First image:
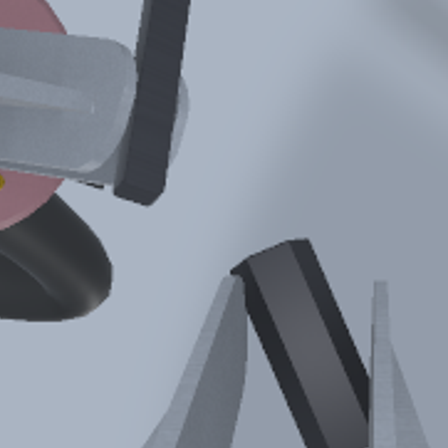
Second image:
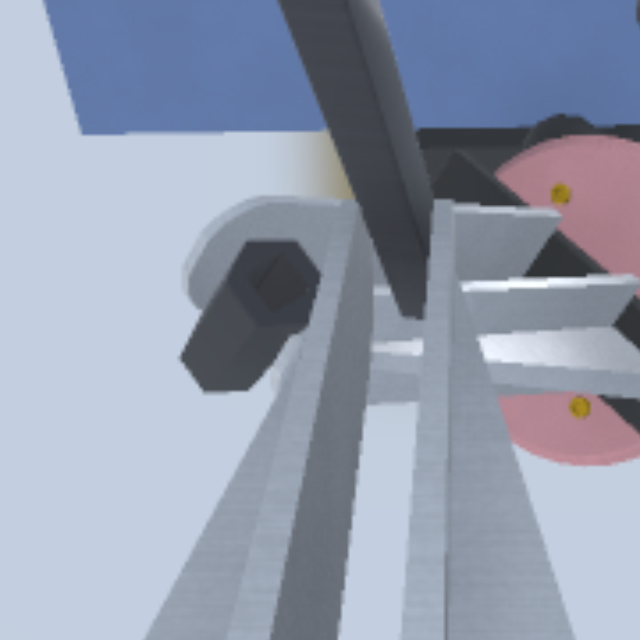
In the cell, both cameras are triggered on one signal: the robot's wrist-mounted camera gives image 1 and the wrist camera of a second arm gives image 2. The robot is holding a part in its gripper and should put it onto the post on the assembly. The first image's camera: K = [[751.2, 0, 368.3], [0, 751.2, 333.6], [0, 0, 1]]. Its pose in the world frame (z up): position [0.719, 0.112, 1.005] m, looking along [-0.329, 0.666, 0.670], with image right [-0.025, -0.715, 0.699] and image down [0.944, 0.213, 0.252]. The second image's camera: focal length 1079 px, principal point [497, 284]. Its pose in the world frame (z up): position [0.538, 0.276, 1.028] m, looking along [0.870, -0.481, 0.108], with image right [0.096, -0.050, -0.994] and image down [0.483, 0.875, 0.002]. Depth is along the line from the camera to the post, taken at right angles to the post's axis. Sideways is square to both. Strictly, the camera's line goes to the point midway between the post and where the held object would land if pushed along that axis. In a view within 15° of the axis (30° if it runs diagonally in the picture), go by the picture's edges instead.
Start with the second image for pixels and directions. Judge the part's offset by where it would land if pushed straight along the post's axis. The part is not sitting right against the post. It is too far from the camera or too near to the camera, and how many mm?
Too far from the camera, by 14.8 mm.
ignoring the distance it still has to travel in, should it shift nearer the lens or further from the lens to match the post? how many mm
nearer the lens, 14.8 mm
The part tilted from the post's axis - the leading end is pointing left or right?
Right
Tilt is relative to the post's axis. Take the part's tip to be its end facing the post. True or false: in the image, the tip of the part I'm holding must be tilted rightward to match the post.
False
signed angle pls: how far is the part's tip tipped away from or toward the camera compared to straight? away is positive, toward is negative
-21°
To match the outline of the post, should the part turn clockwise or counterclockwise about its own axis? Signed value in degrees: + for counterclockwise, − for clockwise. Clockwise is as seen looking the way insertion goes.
-35
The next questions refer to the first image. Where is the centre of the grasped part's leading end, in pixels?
[268, 253]
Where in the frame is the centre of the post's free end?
[137, 195]
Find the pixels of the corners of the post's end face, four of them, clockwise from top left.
[126, 183], [160, 194], [148, 207], [115, 196]
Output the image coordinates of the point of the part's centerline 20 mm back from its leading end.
[315, 362]
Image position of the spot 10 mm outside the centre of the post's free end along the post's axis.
[129, 254]
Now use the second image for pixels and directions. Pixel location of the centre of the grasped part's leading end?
[277, 281]
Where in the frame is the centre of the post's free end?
[429, 301]
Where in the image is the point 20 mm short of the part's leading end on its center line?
[245, 326]
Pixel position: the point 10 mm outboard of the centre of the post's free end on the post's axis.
[441, 335]
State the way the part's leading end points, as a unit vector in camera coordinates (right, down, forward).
[0.42, -0.34, -0.84]
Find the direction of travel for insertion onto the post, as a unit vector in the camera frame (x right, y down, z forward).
[-0.10, -0.48, -0.87]
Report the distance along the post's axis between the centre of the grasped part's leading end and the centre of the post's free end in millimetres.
3.4 mm
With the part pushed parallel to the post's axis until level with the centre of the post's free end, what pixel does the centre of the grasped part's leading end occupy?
[270, 269]
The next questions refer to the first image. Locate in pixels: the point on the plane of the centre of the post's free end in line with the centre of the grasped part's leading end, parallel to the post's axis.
[270, 235]
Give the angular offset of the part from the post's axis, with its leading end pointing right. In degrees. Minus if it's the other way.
-29
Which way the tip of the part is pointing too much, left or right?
It points too much to the left.
